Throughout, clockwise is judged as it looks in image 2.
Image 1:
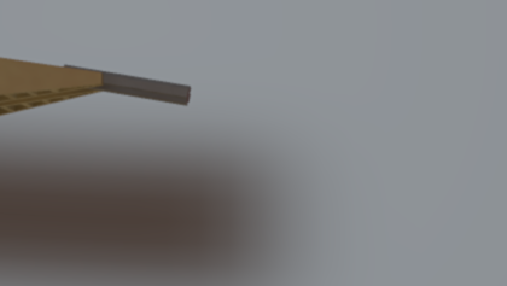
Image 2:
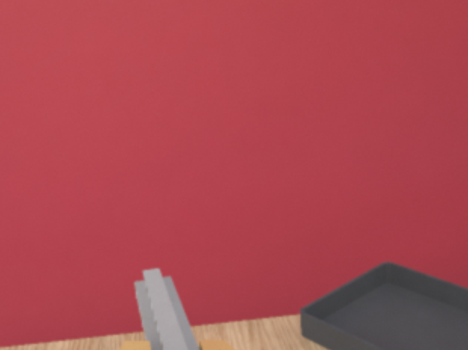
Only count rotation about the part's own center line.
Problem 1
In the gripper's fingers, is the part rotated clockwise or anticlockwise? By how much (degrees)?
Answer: 8 degrees anticlockwise
